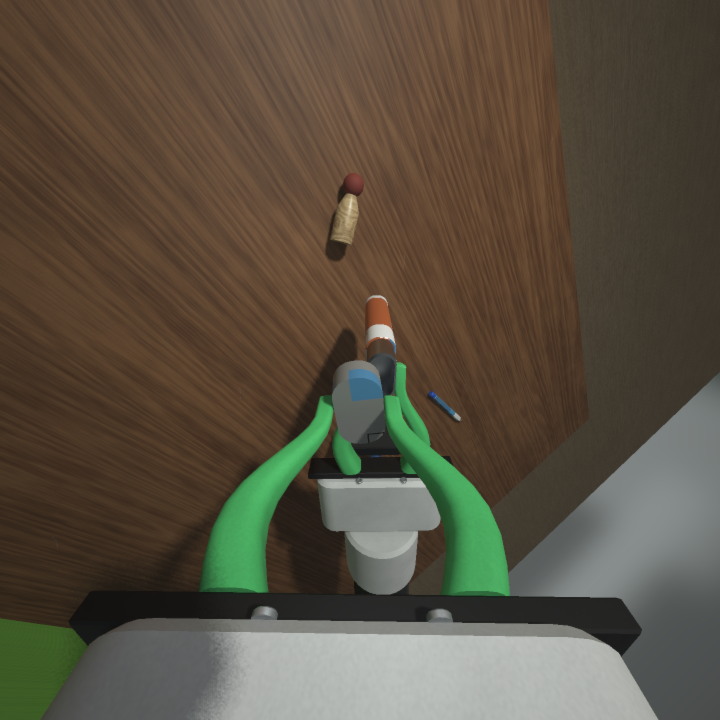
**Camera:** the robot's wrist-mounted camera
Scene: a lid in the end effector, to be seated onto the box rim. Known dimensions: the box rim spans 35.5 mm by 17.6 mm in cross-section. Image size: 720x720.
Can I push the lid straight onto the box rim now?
Not yet. Tilt the lid's rear end 3.1° to the left, pivoting on its leading end. Turn it 5.9° clockwise, as seen from its rear end. Move the lid 13.5 mm to the right and 10.3 mm away from the viewer. Then slide it straight on.
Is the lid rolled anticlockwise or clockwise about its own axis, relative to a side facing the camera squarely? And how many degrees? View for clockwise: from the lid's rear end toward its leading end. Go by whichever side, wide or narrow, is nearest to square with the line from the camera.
3.5° anticlockwise
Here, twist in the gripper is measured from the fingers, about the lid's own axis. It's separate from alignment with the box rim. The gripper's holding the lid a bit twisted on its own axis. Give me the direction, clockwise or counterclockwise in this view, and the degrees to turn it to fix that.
Clockwise, 5.9°
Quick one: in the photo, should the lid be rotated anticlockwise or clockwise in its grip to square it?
It should be rotated clockwise in its grip.
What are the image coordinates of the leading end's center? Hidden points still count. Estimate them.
[358, 393]
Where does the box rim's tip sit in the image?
[381, 377]
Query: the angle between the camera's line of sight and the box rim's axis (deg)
35.1
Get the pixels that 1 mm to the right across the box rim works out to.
1.6
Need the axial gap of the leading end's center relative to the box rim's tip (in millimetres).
28.8
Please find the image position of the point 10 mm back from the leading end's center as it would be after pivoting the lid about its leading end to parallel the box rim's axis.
[358, 406]
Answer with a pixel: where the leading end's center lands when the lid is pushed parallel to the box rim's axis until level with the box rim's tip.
[359, 364]
